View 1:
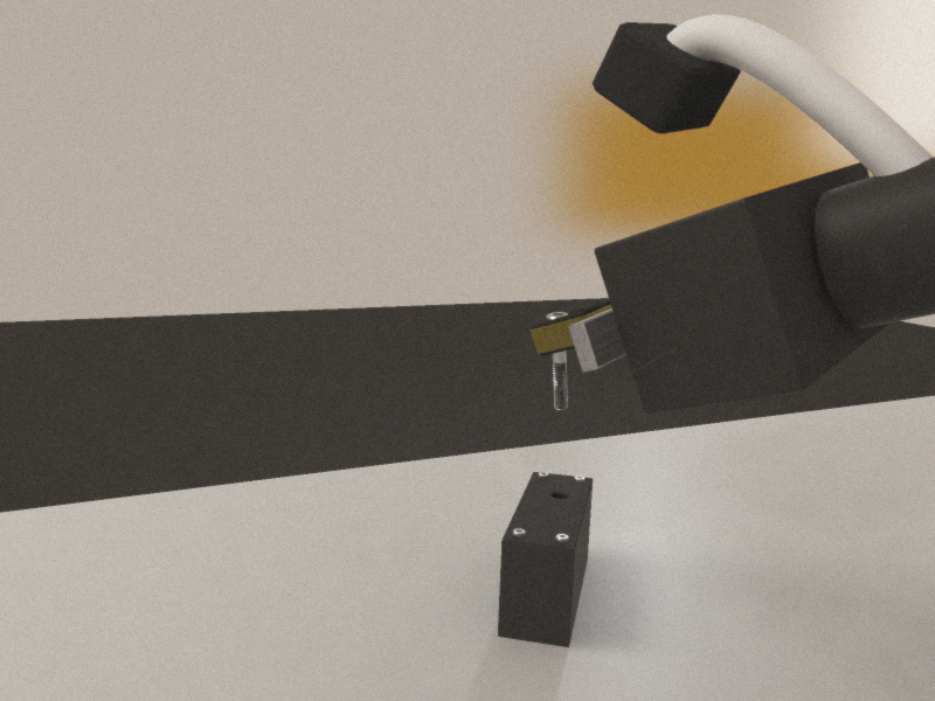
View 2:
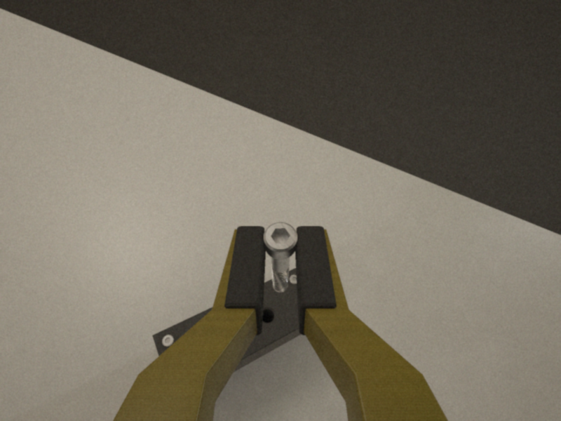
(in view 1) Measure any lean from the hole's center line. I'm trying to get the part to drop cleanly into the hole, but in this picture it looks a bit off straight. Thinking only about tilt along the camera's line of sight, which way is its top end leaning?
Toward the camera

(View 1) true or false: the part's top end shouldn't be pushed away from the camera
false

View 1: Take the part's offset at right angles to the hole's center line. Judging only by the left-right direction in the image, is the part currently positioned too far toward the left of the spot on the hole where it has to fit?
Yes

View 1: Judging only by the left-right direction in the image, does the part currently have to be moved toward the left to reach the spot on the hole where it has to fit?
No

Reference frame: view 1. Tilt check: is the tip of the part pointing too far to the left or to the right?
right

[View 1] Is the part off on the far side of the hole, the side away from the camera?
Yes

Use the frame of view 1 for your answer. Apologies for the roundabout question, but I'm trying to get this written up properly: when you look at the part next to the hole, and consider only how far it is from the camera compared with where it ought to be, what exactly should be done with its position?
Move it closer to the camera
